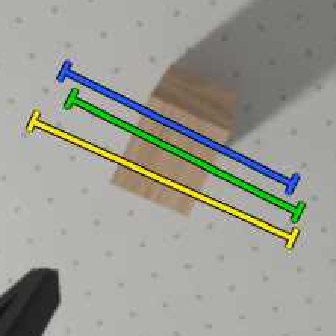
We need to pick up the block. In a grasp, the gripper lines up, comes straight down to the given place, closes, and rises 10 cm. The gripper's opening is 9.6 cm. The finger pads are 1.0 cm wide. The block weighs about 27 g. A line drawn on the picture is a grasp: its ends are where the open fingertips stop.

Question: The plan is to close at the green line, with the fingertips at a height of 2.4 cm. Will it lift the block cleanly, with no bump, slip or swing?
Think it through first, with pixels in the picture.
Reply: Open fingertips: (71, 98) and (298, 212)
Way in: clear.
The fingers overlap it by 1.8 cm from their tips.
Width at the pads: 3.0 cm
Once gripped, the pads press on it head-on.
Weight: about 27 g
Center of mass: (178, 135), 0.5 cm horizontally from the middle of where it's gripped
The pads can hold that.
Answer: Yes.
